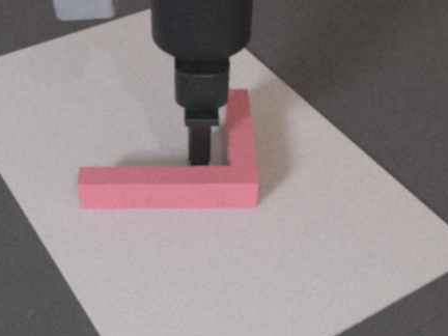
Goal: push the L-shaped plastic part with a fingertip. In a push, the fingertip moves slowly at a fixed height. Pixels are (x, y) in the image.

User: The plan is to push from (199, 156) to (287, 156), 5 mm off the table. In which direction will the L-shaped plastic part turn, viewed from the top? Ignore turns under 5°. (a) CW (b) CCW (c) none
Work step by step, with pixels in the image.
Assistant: In the image, it goes mostly right.
The center of mass is at (198, 165). Projected to the push's height, it's at (198, 172).
The push's line passes above the center of mass.
Pushing right, above the center of mass, turns it clockwise.
Answer: a
